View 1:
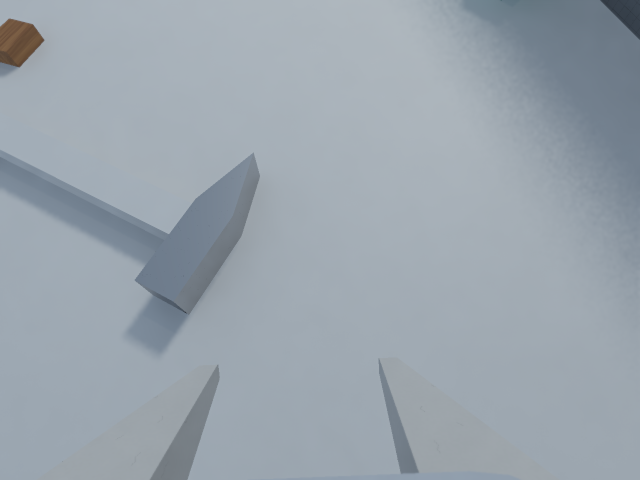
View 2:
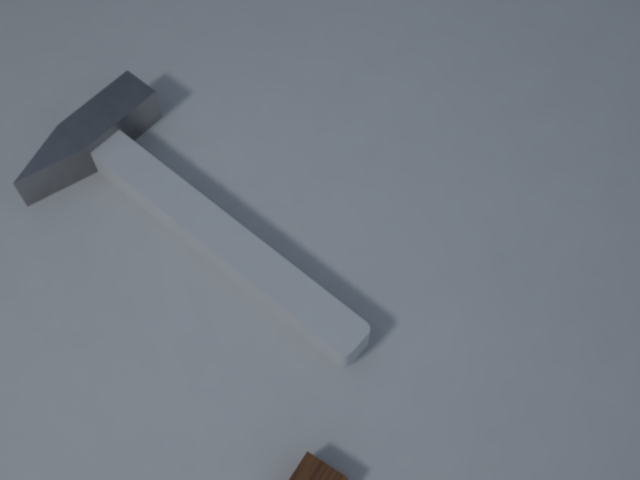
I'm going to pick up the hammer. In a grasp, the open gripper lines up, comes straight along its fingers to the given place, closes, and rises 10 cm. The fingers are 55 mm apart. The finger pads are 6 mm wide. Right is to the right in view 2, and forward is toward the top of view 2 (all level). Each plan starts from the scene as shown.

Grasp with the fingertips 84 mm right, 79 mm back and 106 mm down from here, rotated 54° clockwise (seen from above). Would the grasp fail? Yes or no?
Yes

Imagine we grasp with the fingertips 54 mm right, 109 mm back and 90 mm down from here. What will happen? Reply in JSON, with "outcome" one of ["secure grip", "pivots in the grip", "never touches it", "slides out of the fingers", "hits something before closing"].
{"outcome": "slides out of the fingers"}

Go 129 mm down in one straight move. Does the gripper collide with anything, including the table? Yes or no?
Yes

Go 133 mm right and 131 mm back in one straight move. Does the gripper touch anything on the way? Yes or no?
No

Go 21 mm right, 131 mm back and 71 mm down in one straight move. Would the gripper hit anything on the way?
No.
